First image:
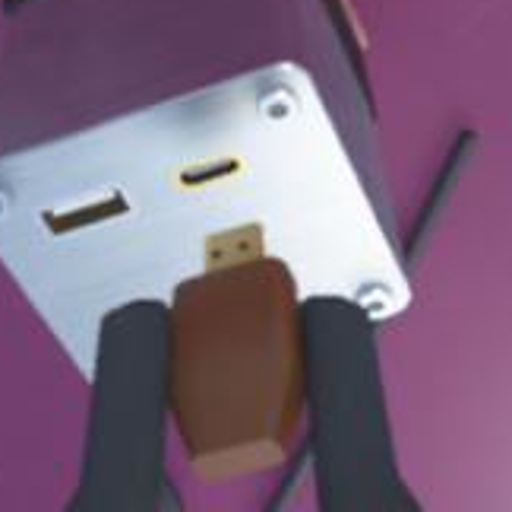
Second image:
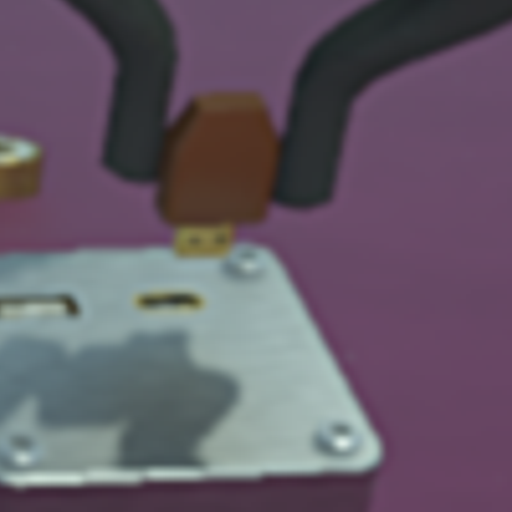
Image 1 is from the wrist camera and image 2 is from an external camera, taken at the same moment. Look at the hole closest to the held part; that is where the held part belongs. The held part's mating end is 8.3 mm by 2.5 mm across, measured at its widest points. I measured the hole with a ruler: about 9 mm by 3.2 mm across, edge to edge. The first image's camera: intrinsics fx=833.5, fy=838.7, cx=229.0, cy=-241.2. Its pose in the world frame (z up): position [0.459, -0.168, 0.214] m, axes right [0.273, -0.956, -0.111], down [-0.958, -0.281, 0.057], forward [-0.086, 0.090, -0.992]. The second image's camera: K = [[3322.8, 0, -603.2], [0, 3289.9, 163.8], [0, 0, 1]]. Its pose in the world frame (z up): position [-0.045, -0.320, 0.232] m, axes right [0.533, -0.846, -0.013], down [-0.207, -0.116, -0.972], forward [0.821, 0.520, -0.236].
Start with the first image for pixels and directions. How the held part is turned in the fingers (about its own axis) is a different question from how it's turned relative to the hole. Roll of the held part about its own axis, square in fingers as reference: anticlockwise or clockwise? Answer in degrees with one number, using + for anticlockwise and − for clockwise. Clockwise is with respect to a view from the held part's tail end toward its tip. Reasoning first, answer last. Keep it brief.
Across its tip, its midline runs from (204, 241) to (262, 224)
Square in the fingers, that would run from (202, 233) to (264, 232)
So it's rolled about 20° anticlockwise
Answer: 20
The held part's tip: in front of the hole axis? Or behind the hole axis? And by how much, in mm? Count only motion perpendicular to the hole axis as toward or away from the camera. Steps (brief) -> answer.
The first image: tip at (233, 233), hole at (209, 171)
The second image: tip at (202, 254), hole at (169, 301)
Let g be the gap along the axis, d the offset away from the first image's camera, and s the offset to the right in the first image
s ≈ 3.2 mm
In the first image it looks 7.2 mm out along the axis: 0.74 g + 0.67 d - 0.01 s = 7.2
In the second image it looks 7.4 mm out along the axis: 0.83 g - 0.56 d = 7.4
Solving: g = 9.3 mm, d = 0.5 mm
Answer: Behind, 0.5 mm
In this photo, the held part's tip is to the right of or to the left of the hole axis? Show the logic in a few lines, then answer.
Tip at (233, 233), hole at (209, 171)
Gap along the axis ≈ 9.3 mm
Pushed straight in, it lands at (232, 173)
Its miss has a component of 22.7 px to the right
Scale that way ≈ 7.07 px/mm
Offset = 22.7 / 7.07 = 3.2 mm
Answer: Right
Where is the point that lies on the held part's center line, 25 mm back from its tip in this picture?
(238, 453)
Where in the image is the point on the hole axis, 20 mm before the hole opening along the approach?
(208, 310)
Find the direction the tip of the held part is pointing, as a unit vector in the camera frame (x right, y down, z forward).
[-0.02, -0.38, 0.92]
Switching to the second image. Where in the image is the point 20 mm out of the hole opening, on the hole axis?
(190, 184)
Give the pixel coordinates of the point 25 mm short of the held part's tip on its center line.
(229, 104)
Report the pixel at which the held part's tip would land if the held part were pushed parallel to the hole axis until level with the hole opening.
(192, 308)
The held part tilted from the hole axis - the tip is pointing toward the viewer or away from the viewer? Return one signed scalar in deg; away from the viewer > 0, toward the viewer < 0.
1
